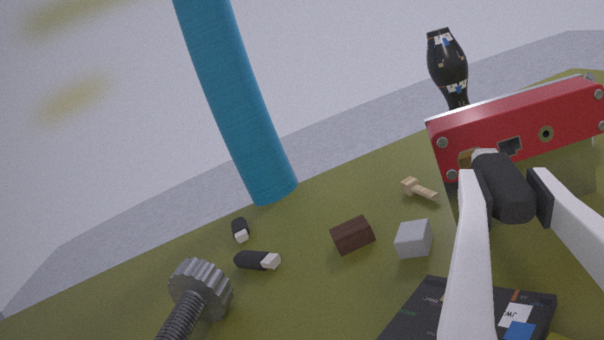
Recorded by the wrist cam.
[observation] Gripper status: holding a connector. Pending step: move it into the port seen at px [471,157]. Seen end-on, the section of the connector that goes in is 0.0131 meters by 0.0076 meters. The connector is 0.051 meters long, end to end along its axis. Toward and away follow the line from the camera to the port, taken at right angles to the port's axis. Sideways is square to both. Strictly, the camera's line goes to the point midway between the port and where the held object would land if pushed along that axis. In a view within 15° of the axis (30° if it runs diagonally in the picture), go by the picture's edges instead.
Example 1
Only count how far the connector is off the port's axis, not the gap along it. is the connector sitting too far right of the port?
yes
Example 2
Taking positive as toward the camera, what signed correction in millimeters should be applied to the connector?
-7.9 mm
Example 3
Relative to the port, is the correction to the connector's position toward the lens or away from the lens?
Away from the lens
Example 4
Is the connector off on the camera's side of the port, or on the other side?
the camera's side
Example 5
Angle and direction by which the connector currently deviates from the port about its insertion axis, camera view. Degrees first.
16° clockwise
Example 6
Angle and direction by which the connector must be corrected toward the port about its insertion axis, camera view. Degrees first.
16° counterclockwise
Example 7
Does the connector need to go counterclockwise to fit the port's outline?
Yes
